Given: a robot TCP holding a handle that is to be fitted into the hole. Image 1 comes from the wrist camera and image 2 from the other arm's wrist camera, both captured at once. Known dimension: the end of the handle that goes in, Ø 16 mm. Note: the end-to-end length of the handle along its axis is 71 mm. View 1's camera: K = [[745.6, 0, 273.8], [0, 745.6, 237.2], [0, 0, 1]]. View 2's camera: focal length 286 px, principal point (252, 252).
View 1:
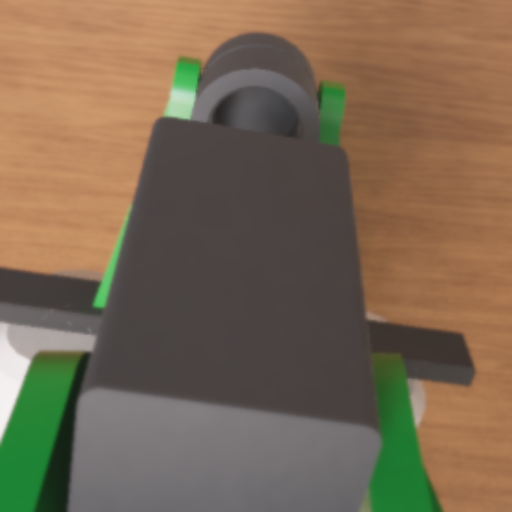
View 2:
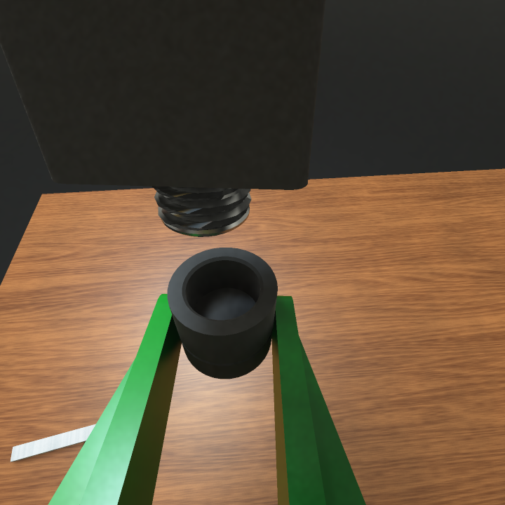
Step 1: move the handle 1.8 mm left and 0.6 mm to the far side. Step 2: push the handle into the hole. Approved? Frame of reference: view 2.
Not yet. That move goes the wrong way. Tilt the handle's back end 6° to the near side, pivoting on its tip. Shift the handle 1.8 mm right and 0.6 mm to the far side. Then slide it straight in.
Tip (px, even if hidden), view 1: (239, 189)
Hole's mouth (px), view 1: (254, 132)
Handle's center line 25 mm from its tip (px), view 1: (234, 259)
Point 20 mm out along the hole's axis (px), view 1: (250, 180)
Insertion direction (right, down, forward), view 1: [0.01, -0.53, 0.85]
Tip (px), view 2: (206, 212)
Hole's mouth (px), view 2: (223, 285)
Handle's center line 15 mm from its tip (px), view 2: (196, 121)
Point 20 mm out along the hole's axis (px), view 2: (216, 217)
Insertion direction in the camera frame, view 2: [-0.01, 0.70, 0.71]
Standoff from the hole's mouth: 21.9 mm
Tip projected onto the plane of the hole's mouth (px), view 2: (215, 288)
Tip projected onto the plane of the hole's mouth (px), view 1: (245, 135)
